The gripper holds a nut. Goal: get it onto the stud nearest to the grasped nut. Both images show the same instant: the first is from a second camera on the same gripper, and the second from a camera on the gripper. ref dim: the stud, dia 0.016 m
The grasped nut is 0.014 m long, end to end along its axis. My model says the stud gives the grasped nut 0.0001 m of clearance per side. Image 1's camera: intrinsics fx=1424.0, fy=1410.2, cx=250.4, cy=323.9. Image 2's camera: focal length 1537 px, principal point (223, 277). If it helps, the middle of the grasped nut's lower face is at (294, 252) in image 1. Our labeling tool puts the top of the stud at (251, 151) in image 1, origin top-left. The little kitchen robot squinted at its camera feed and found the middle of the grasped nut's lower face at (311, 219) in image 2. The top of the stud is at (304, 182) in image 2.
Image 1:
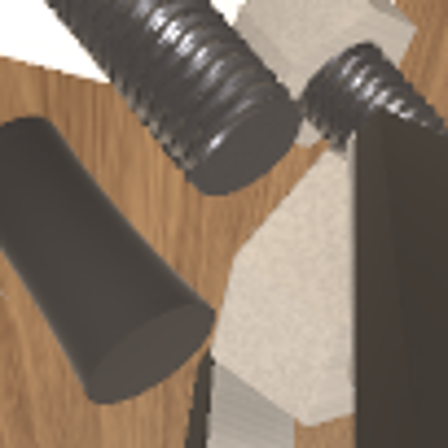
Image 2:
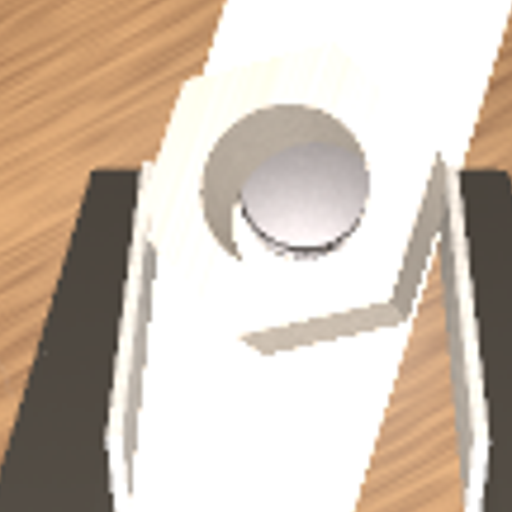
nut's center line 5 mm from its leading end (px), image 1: (330, 277)
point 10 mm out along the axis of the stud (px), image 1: (302, 213)
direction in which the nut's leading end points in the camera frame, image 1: [-0.76, -0.55, 0.34]
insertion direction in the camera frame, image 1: [-0.57, -0.74, 0.35]
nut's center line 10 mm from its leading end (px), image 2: (291, 196)
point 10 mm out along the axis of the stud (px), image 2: (304, 175)
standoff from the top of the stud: 14.6 mm
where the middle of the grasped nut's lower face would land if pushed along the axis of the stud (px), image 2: (309, 226)
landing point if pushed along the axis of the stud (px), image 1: (218, 160)
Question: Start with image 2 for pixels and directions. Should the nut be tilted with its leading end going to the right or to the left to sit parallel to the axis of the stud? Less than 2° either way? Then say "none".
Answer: left
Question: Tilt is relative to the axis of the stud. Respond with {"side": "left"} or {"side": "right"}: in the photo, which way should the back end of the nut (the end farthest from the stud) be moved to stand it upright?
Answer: {"side": "right"}
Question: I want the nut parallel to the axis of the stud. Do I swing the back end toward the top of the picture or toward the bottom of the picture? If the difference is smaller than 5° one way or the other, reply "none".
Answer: down
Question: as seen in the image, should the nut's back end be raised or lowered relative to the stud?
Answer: it should be lowered.
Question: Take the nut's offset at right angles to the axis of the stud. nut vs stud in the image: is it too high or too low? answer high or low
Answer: low
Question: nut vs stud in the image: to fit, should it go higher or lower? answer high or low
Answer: high
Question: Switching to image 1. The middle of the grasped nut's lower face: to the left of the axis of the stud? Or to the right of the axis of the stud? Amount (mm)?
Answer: left, 3.4 mm
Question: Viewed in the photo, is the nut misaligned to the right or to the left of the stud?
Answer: Left
